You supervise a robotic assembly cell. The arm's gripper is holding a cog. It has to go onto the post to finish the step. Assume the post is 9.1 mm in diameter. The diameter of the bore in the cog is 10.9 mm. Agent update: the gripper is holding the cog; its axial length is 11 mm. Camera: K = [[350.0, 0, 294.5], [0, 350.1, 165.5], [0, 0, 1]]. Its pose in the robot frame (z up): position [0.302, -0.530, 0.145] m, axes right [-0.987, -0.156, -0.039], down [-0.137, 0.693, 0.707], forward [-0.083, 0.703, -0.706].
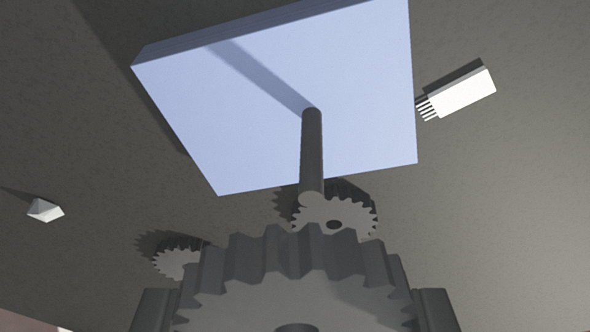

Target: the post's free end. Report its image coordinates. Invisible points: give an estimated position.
(311, 199)
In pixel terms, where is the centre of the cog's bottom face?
(294, 289)
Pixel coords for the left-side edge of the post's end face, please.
(298, 199)
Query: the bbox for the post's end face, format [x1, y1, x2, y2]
[298, 190, 324, 207]
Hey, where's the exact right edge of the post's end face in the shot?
(324, 199)
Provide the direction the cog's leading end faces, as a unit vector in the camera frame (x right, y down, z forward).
[-0.04, -0.68, 0.73]
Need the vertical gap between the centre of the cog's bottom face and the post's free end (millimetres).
36.9
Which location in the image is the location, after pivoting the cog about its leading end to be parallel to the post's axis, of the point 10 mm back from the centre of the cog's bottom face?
(292, 330)
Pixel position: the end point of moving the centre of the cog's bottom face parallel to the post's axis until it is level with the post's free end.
(298, 182)
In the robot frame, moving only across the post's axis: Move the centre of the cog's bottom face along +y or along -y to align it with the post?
+y
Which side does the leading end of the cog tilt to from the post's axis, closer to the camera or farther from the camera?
Farther
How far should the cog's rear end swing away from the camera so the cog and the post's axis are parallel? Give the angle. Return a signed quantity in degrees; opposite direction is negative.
+1.8
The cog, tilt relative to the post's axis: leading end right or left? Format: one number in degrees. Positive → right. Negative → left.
-4.8
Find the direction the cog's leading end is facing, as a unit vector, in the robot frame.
[0.08, 0.04, -1.00]
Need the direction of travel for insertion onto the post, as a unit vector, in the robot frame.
[0.00, 0.00, -1.00]
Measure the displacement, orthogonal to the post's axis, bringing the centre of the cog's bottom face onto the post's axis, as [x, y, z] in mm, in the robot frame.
[-5.6, 7.5, 0.0]
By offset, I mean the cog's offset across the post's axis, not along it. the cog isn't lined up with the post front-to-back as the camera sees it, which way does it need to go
back, away from the camera
